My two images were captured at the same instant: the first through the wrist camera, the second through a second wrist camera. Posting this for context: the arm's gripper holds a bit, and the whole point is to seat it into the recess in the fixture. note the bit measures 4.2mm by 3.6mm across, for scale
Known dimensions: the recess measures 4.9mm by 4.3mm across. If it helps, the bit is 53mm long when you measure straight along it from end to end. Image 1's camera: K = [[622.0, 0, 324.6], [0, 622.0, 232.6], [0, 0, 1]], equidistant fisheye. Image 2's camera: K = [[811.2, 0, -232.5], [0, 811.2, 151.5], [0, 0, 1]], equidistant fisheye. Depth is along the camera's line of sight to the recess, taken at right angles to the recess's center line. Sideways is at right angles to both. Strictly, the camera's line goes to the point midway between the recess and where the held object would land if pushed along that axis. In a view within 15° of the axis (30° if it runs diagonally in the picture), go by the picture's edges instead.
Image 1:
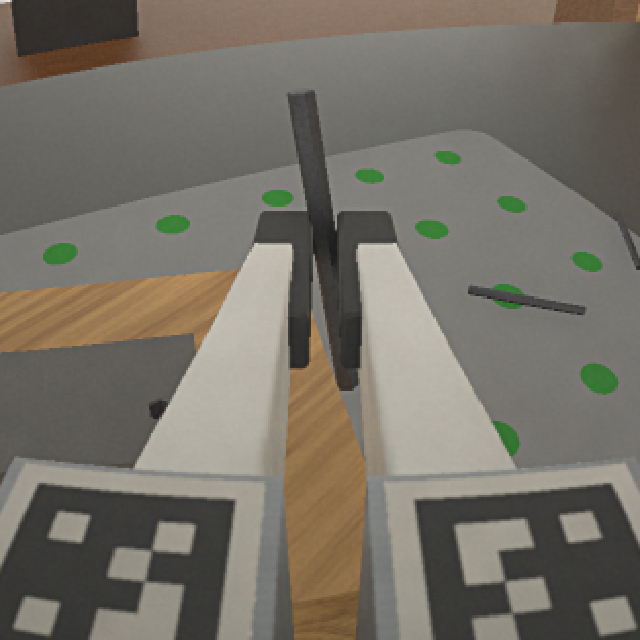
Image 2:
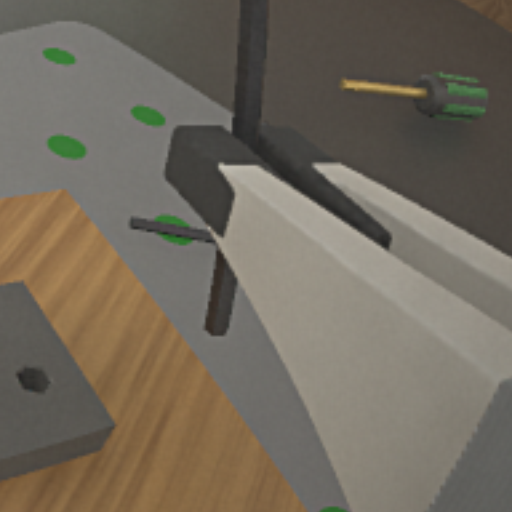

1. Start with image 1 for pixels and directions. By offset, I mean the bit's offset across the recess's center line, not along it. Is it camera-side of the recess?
No.

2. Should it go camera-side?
Yes.

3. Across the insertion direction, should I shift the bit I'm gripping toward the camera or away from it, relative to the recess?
I should shift it toward the camera.

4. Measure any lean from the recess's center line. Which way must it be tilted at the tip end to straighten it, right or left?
left

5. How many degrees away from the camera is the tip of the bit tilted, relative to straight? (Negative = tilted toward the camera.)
-12.0°

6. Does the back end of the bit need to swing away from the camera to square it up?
No

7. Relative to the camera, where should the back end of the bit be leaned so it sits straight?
Toward the camera

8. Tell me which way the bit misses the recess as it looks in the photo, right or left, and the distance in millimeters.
Right, 33.3 millimeters

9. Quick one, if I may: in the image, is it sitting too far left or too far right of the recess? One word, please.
right

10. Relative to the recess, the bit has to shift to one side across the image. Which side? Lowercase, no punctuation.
left
